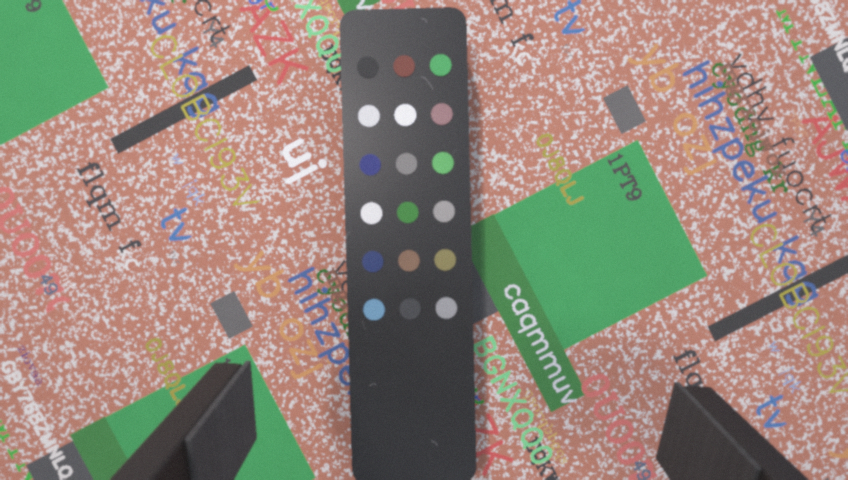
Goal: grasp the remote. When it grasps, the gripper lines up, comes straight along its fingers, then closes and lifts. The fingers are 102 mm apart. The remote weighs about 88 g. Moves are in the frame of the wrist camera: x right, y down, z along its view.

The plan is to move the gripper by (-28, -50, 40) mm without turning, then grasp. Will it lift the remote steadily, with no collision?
Yes

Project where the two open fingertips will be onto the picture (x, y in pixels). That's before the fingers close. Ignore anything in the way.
(220, 210) and (514, 224)

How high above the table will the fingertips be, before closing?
10 mm

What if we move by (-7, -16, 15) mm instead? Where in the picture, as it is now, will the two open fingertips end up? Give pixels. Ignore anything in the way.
(252, 324) and (607, 342)

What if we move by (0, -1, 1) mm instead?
(255, 395) and (662, 416)

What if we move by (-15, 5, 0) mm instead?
(192, 422) and (601, 442)

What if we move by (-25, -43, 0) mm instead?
(155, 229) and (564, 249)

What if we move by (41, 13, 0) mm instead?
(417, 451) and (827, 472)

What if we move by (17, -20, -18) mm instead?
(299, 336) and (800, 361)
